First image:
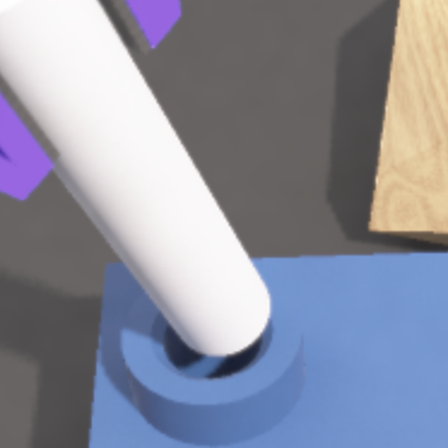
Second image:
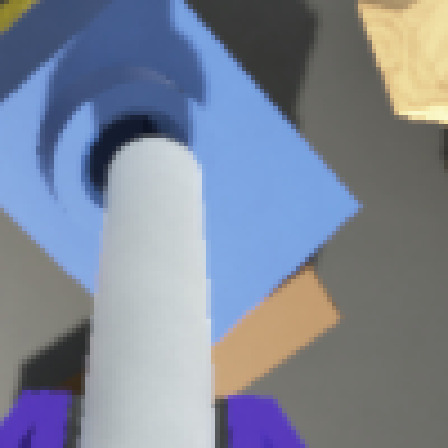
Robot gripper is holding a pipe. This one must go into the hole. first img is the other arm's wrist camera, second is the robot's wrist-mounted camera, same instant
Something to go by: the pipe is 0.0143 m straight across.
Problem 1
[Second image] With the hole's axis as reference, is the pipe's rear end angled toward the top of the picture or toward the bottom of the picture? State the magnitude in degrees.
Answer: Down, 3°
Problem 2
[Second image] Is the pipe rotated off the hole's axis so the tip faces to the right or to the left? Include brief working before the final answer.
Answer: Tip at (154, 180)
50 mm back along its center line: (150, 341)
If it were straight, that would be at (283, 311)
The difference has a component of 125.3 px to the left
At about 7.94 px/mm, that's 125.3 / 7.94 = 15.8 mm
Its rear end leans asin(15.8 / 50) = 18° that way, so its tip points to the right
Answer: Right
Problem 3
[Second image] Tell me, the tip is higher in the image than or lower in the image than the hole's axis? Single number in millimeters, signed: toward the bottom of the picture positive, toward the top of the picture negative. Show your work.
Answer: Tip at (154, 180), hole at (136, 163)
Gap along the axis ≈ 4.9 mm
Pushed straight in, it lands at (144, 170)
Its miss has a component of 7.7 px toward the bottom of the picture
Scale that way ≈ 6.03 px/mm
Offset = 7.7 / 6.03 = 1.3 mm
Answer: 1.3
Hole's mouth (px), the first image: (211, 332)
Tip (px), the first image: (221, 309)
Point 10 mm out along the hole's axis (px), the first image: (205, 288)
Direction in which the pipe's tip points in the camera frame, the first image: [0.12, 0.36, 0.92]
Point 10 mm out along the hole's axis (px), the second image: (156, 184)
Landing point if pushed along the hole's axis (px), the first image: (224, 330)
